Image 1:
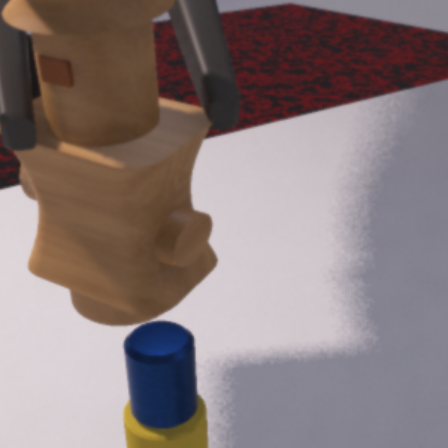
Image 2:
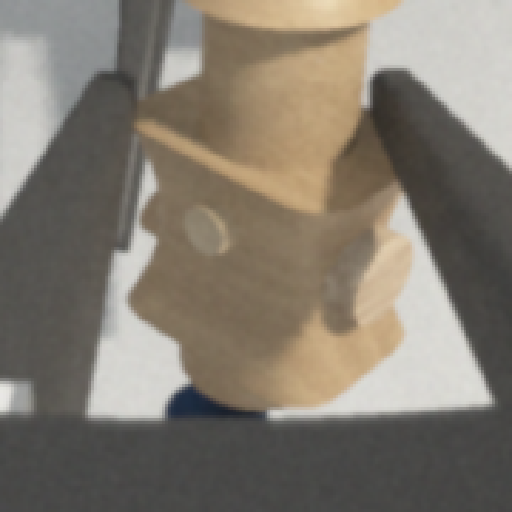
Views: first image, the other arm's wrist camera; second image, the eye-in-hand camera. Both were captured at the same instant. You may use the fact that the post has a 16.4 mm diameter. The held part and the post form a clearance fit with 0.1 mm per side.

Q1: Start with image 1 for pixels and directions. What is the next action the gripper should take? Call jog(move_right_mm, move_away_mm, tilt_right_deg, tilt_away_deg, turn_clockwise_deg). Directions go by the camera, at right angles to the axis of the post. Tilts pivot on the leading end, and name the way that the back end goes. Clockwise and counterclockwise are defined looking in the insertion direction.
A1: jog(6.3, -0.4, 1, 4, 0)
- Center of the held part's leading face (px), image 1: (126, 291)
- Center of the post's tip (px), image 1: (158, 337)
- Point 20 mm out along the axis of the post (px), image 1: (152, 262)
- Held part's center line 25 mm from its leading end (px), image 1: (113, 192)
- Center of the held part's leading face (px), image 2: (260, 357)
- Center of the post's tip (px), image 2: (216, 408)
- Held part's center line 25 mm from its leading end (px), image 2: (271, 225)
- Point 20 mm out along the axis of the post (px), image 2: (219, 320)
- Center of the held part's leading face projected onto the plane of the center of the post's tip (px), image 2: (257, 411)
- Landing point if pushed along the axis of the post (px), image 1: (131, 339)
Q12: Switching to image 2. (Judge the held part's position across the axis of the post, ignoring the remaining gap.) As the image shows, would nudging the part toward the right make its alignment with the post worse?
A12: Yes
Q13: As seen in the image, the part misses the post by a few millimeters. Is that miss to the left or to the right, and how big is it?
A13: To the right, 6 mm
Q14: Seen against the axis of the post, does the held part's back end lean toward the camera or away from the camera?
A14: Away
